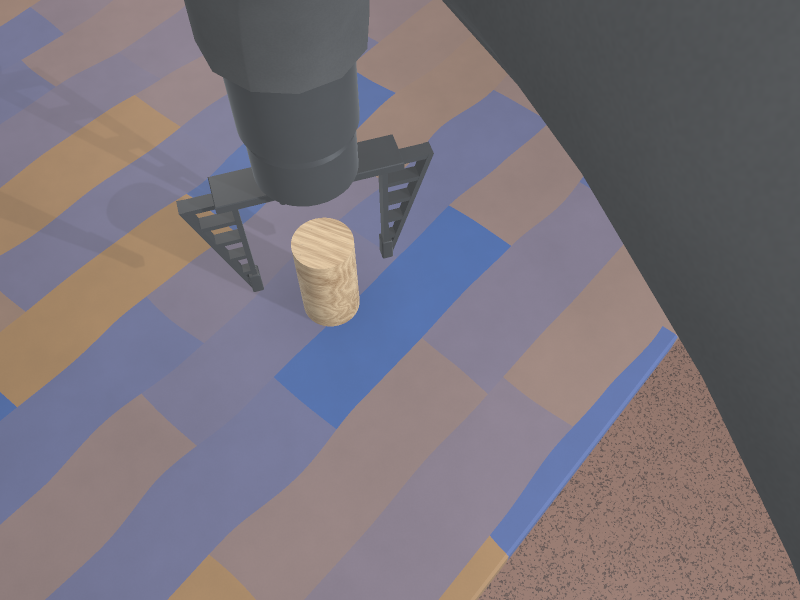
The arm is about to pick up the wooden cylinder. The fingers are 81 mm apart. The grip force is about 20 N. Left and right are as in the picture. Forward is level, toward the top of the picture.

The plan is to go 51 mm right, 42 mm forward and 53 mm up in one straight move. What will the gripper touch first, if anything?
The wooden cylinder
